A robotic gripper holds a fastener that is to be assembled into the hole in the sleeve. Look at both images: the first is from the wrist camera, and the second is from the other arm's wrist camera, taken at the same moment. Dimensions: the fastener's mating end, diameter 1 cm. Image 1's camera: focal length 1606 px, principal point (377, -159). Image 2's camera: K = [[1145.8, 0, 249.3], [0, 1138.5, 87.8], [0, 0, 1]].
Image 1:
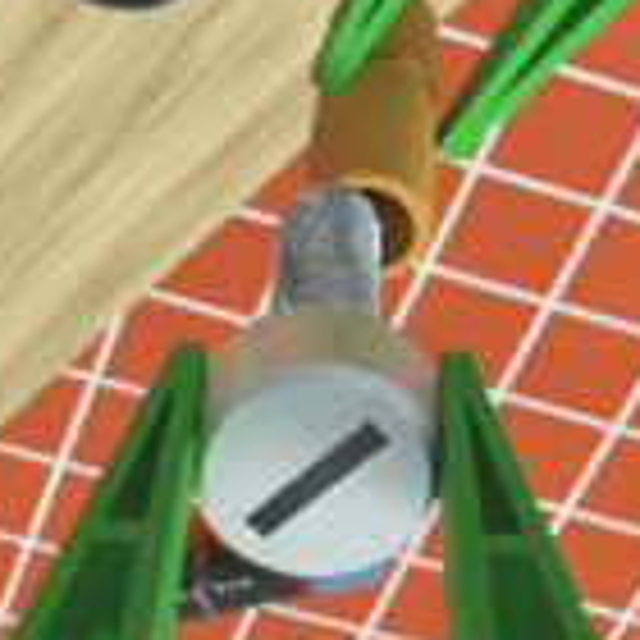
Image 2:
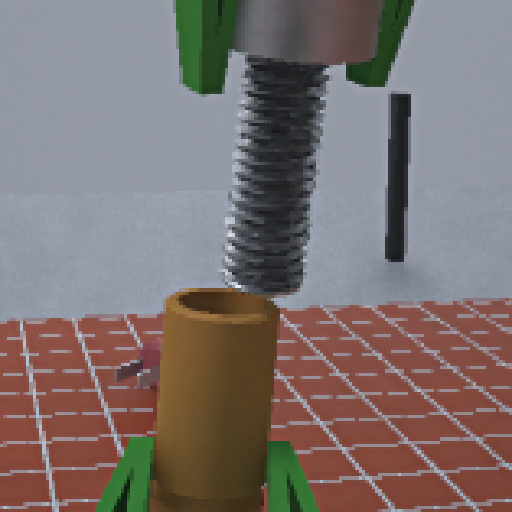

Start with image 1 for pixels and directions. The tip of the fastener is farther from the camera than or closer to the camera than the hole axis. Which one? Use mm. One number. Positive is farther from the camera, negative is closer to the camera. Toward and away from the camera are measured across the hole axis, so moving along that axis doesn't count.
-2.4

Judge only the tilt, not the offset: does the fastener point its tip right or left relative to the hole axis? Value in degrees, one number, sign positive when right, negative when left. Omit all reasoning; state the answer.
-3

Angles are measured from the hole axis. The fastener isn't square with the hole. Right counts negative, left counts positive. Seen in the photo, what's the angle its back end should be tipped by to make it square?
3°

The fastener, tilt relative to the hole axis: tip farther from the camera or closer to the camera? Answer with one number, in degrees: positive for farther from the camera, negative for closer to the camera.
9
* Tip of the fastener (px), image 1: (328, 225)
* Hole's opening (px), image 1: (363, 229)
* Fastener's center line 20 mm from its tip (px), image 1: (322, 345)
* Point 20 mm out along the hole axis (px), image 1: (347, 373)
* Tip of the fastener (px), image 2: (261, 280)
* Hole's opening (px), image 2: (223, 302)
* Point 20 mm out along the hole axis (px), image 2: (237, 133)
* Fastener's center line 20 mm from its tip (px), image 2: (281, 116)
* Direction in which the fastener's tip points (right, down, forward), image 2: [-0.11, 0.96, 0.24]
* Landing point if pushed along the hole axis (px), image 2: (258, 306)
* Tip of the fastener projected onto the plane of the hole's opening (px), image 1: (330, 206)

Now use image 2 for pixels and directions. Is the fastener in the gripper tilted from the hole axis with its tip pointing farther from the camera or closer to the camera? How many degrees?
9° farther
